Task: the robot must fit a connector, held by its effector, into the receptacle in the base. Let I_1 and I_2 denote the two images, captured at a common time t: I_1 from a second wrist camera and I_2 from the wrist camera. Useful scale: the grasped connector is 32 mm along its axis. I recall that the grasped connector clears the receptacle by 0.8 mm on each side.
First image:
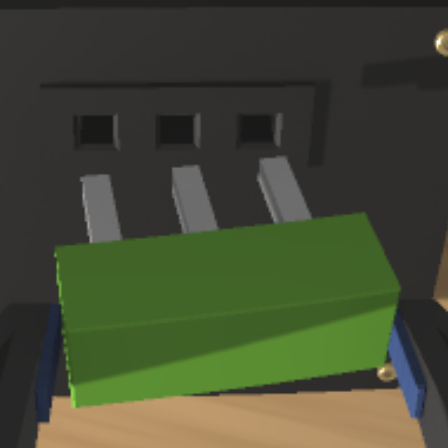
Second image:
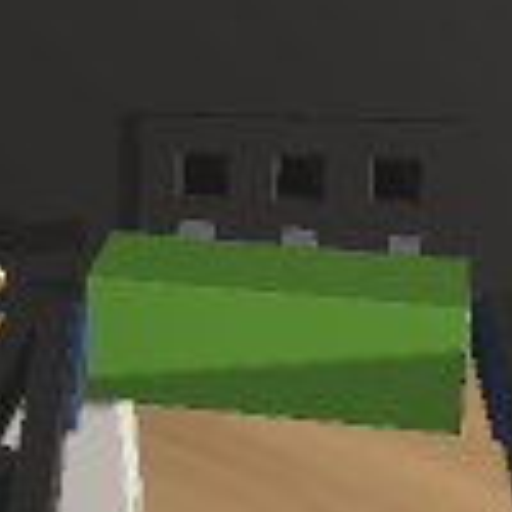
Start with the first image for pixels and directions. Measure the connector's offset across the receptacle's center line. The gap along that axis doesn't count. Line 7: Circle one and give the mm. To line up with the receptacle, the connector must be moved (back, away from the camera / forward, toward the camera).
Back, away from the camera, 3 mm
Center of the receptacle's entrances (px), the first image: (177, 132)
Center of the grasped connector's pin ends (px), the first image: (184, 177)
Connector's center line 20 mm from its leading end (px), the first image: (214, 278)
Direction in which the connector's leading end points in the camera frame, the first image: [-0.16, -0.52, 0.84]
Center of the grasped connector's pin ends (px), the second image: (299, 243)
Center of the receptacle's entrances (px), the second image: (298, 179)
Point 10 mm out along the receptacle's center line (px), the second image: (303, 205)
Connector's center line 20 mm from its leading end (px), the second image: (283, 308)
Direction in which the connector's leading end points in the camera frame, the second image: [0.17, -0.25, 0.95]
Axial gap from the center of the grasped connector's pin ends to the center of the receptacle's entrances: 15 mm
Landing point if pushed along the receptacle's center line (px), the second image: (292, 202)
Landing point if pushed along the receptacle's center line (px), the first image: (181, 115)

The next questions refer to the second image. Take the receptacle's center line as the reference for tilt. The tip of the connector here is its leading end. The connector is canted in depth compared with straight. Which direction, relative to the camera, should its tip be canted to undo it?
Toward the camera
